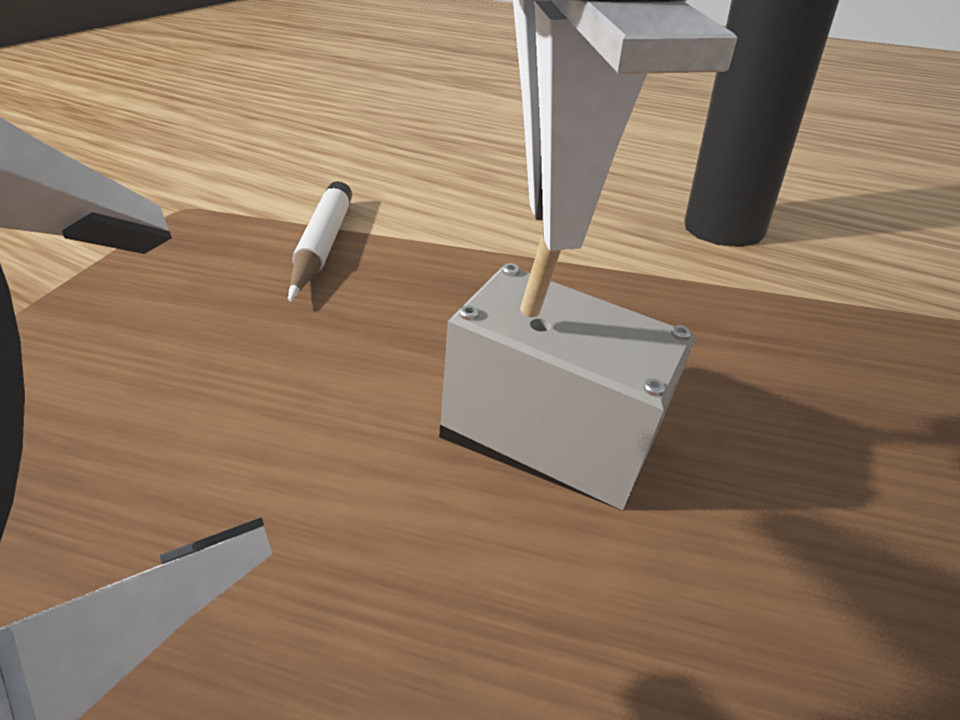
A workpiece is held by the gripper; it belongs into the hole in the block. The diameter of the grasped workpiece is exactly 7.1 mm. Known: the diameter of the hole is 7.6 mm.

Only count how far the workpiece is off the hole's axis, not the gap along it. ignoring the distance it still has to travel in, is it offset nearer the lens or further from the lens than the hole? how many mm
nearer the lens, 1 mm
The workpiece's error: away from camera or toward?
Toward the camera.
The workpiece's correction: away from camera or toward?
Away from the camera.
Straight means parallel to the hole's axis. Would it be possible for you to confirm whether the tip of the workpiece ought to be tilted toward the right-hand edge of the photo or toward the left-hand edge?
It ought to be tilted toward the right-hand edge.
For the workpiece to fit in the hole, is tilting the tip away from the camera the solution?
No
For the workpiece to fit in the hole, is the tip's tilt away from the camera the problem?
Yes
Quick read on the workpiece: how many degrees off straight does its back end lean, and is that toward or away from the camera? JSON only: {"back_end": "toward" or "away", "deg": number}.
{"back_end": "toward", "deg": 9.0}
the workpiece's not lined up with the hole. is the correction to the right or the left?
to the right
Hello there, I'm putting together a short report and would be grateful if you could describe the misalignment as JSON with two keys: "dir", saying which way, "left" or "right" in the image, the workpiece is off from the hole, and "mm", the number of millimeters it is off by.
{"dir": "left", "mm": 4}
